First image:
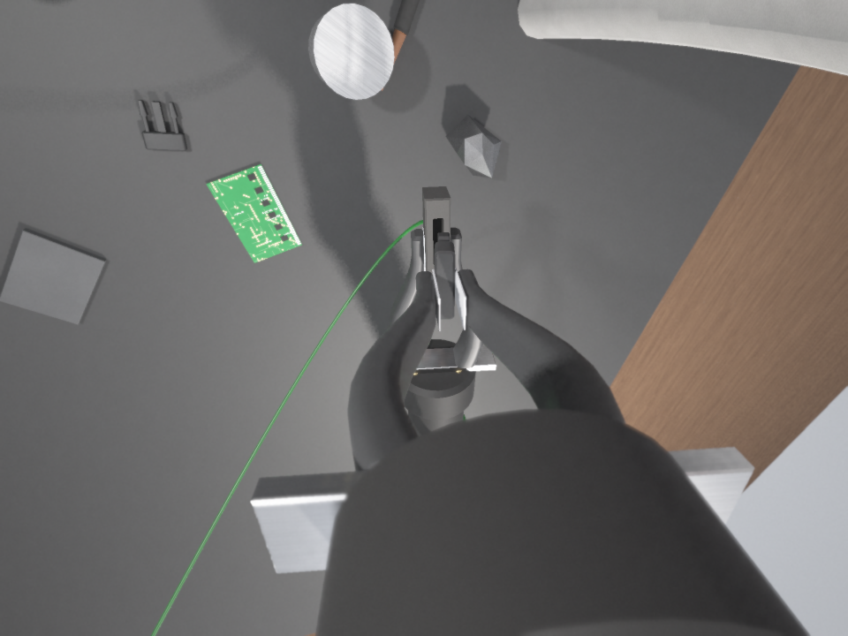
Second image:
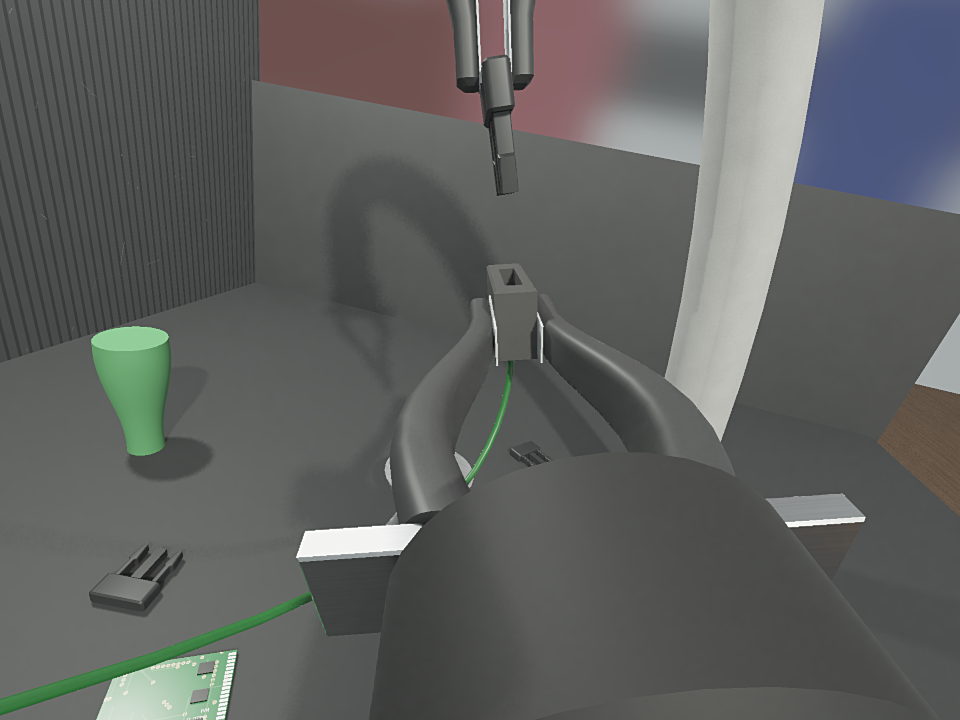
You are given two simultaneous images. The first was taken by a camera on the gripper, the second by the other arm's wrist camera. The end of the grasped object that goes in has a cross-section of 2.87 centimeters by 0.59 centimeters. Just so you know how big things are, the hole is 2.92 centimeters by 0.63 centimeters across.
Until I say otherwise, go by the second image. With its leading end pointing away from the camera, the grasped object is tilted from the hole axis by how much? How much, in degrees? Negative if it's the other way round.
-4
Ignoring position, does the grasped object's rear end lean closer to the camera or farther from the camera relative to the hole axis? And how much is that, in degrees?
Farther, 4°
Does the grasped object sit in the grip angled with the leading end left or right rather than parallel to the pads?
Right
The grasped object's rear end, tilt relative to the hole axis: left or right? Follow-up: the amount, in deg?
Left, 5°
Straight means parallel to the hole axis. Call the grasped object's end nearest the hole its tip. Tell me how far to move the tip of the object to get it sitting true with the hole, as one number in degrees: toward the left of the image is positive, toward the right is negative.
5°
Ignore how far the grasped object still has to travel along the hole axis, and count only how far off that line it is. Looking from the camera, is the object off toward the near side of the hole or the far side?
Far side
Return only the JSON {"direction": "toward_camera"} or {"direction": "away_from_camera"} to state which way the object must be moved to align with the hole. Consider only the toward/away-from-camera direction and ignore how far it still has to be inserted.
{"direction": "toward_camera"}
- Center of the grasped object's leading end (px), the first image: [443, 256]
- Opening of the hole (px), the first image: [438, 242]
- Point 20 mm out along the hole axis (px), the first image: [441, 256]
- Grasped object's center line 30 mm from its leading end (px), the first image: [444, 279]
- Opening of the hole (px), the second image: [509, 276]
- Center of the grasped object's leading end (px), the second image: [507, 193]
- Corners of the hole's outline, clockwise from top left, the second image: [498, 269], [513, 268], [523, 284], [505, 285]
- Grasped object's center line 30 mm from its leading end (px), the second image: [496, 101]
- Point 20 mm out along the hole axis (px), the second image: [508, 221]
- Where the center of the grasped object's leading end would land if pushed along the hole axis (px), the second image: [509, 274]
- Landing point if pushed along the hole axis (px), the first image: [438, 236]
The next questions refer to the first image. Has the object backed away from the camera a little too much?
No
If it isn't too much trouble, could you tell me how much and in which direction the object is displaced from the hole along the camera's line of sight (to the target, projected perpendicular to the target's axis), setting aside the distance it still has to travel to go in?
4 mm toward the camera
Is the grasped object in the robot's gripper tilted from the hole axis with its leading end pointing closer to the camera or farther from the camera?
Farther
